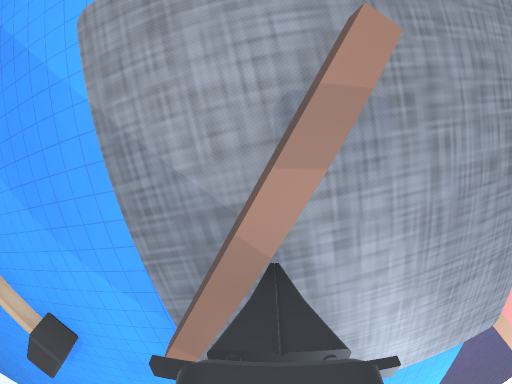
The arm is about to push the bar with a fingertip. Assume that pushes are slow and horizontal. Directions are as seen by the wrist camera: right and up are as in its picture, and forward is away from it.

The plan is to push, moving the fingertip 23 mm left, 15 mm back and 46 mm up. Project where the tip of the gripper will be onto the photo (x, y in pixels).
(233, 199)

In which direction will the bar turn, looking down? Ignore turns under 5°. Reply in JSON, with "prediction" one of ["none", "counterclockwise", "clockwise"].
{"prediction": "none"}

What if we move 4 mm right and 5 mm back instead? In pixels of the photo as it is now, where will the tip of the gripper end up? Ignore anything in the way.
(281, 276)
